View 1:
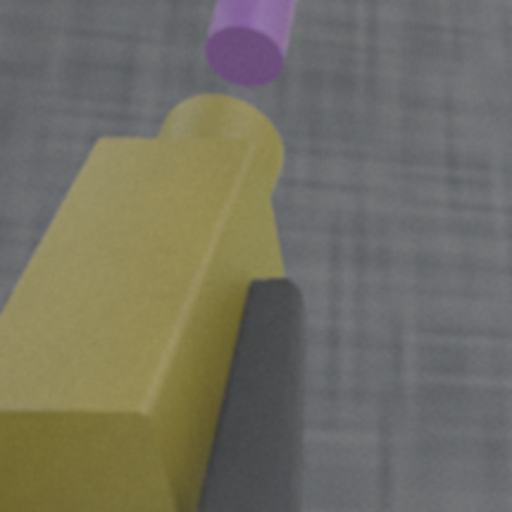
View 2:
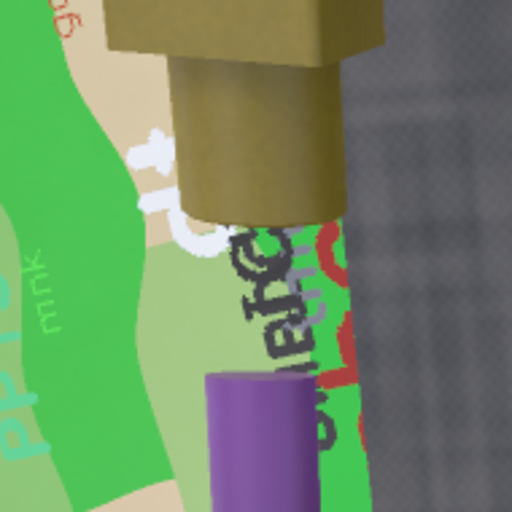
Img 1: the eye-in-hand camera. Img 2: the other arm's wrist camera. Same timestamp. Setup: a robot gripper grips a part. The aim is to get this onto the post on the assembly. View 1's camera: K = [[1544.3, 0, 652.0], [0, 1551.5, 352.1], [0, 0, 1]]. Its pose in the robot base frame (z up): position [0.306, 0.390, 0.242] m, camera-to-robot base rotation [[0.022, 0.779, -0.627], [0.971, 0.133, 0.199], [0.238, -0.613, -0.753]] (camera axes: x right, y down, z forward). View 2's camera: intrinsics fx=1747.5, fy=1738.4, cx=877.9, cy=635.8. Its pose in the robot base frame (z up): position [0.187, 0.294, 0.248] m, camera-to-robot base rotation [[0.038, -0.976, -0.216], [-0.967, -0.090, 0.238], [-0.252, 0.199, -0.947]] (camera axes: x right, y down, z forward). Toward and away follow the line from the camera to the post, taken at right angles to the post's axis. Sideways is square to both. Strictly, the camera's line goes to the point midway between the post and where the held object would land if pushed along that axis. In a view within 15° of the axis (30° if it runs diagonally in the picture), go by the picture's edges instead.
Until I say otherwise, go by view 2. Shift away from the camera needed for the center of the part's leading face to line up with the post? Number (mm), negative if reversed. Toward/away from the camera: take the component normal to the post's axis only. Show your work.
View 2: leading end at (265, 211), post at (260, 375)
View 1: leading end at (223, 146), post at (244, 57)
Let g be the gap along the axis, d the offset away from view 2's camera, and s the offset to the right in view 2
s ≈ 0.9 mm
In view 2 it looks 12.8 mm out along the axis: 1.0 g + 0.09 d = 12.8
In view 1 it looks -0.1 mm across the axis (right is positive): 0.65 d - 0.76 s = -0.1
Solving: g = 12.7 mm, d = 0.9 mm
So: -0.9

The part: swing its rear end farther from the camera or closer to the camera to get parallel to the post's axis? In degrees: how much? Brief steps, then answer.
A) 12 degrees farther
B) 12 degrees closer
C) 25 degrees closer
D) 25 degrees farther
If it were straight, the part would be seen about 90° from end-on
It's seen about 78° from end-on
Its rear end leans 90 - 78 = 12° closer to the camera, so its leading end points farther from the camera
So: A
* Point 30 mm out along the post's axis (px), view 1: (199, 260)
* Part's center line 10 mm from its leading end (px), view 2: (256, 80)
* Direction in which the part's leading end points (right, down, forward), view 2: [-0.07, 0.91, 0.41]
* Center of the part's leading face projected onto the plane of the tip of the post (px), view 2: (272, 374)
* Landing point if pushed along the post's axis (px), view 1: (241, 65)

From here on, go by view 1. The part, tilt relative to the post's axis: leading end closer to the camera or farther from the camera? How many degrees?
Farther, 10 degrees

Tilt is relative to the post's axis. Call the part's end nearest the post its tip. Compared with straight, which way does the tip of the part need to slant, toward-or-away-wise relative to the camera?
Toward the camera
